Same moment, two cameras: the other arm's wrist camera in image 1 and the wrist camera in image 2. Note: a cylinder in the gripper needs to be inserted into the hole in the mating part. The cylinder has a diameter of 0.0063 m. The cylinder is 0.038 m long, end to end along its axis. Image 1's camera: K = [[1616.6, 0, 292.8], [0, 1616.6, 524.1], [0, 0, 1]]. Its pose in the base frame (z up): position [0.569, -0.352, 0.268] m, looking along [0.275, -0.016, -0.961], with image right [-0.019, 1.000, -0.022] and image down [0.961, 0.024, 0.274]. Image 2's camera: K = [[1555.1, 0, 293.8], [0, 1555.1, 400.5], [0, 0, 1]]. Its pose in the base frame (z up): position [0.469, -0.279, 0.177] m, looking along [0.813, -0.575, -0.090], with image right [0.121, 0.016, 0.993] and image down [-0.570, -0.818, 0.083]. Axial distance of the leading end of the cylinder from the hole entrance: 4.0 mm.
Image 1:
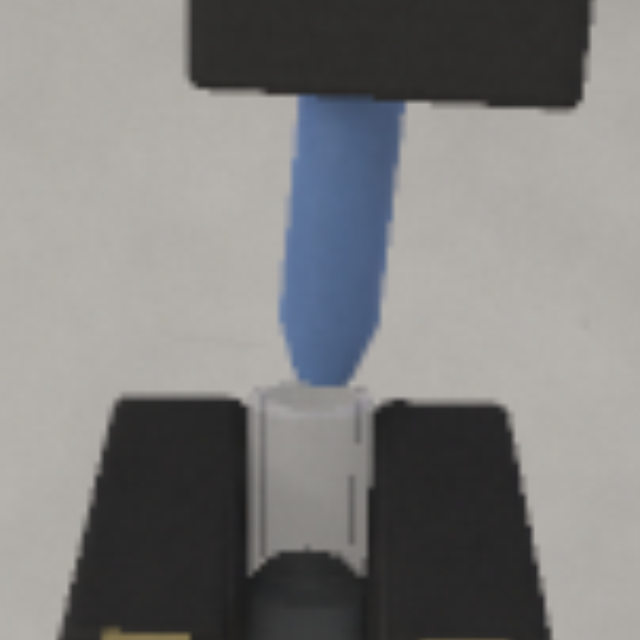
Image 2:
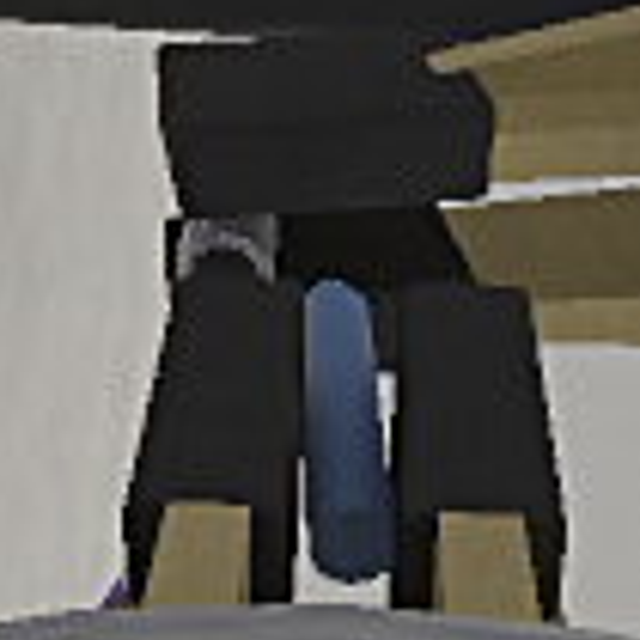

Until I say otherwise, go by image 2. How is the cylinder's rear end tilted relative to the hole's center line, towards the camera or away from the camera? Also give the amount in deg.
Towards, 5 degrees

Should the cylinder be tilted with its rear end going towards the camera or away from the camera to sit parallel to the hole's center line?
Away

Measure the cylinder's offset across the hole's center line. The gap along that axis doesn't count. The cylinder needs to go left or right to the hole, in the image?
Left

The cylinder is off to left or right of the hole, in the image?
Right

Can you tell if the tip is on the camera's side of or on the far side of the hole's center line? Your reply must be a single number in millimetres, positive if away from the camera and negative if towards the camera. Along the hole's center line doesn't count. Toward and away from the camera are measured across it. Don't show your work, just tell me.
-1.5

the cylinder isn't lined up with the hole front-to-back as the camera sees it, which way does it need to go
back, away from the camera

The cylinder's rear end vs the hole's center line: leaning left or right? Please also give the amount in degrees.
Right, 3 degrees

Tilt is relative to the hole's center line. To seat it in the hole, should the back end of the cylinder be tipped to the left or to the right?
left
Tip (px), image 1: (322,377)
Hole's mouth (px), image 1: (311,395)
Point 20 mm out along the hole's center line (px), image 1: (317,101)
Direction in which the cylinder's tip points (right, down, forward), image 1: [-0.09, 0.91, 0.41]
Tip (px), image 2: (330,297)
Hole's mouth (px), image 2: (223,278)
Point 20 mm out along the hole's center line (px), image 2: (204,402)
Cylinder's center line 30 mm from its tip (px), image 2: (347,483)
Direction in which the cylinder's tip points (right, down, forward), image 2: [-0.02, -0.51, 0.86]
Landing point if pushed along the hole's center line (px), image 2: (331,274)
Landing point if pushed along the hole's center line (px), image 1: (321,438)
